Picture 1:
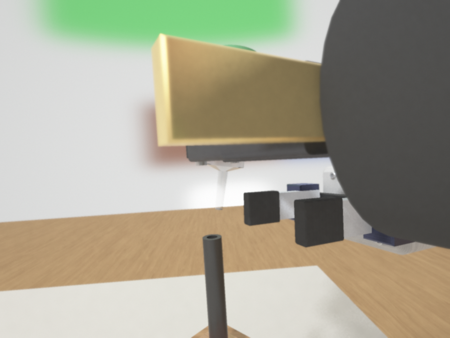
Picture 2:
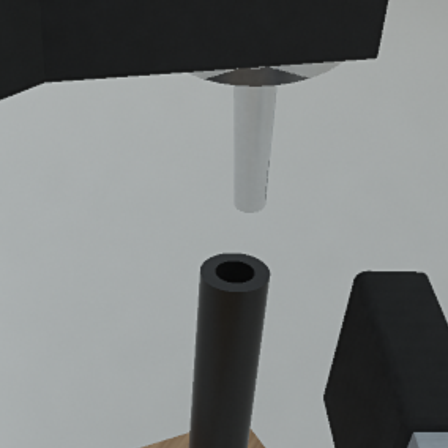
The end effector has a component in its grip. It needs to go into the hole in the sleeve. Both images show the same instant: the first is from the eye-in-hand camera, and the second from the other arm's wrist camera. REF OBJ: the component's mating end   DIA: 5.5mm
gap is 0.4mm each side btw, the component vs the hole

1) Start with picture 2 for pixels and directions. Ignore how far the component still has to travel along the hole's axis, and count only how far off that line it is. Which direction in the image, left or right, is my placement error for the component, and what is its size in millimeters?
Right, 1 mm
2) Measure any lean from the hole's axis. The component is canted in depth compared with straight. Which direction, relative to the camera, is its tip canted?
Away from the camera
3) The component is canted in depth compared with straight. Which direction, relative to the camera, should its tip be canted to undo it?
Toward the camera
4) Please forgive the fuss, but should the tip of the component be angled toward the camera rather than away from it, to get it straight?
Yes
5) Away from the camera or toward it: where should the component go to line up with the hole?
Away from it
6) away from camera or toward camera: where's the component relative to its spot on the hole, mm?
toward camera, 5 mm
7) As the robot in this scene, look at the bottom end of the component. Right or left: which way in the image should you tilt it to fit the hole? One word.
left
